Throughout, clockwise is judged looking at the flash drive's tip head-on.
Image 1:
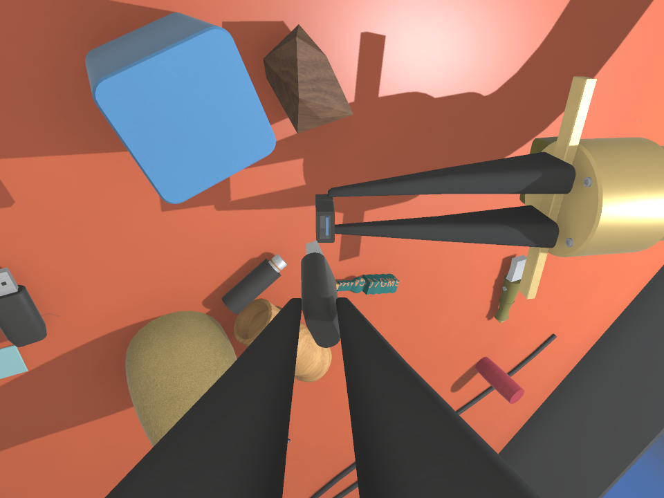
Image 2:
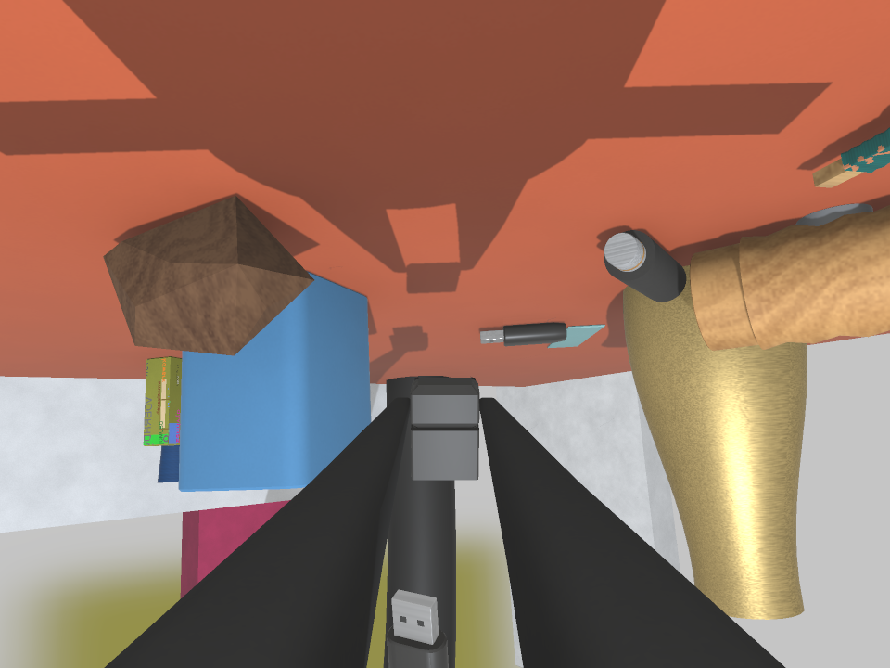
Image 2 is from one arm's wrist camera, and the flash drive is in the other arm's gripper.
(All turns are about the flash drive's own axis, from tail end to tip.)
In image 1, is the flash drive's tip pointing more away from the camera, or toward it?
away

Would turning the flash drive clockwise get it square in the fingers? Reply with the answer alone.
no
